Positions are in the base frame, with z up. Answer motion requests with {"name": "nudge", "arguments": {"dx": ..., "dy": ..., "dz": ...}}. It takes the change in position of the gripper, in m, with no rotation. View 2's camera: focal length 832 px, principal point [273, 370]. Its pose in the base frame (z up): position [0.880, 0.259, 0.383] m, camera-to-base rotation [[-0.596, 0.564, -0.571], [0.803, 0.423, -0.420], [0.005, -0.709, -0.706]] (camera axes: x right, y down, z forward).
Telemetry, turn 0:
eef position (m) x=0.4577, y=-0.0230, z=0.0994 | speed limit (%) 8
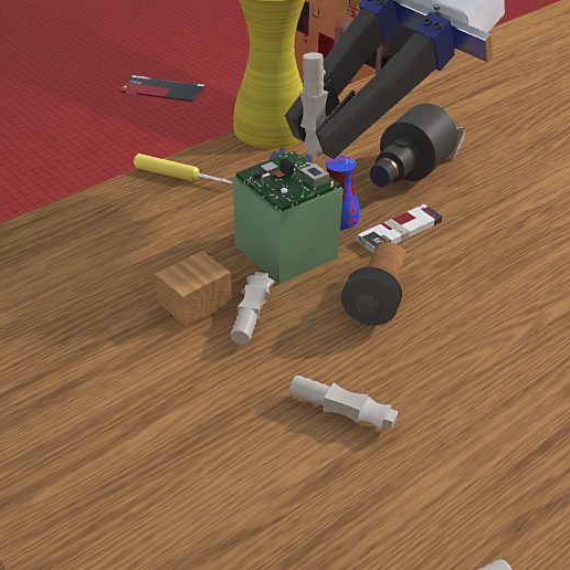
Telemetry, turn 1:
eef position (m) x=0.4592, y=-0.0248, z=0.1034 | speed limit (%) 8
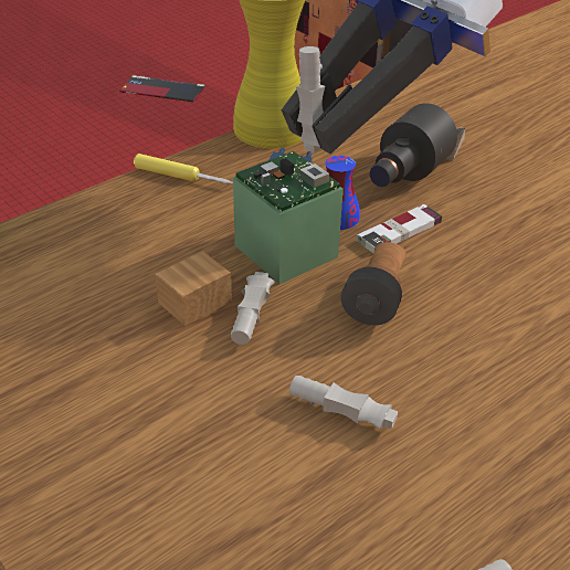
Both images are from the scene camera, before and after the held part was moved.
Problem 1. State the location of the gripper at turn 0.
x=0.4577, y=-0.0230, z=0.0994
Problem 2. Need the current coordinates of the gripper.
x=0.4592, y=-0.0248, z=0.1034
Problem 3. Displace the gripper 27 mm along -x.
{"name": "nudge", "arguments": {"dx": -0.0270, "dy": 0.0000, "dz": 0.0000}}
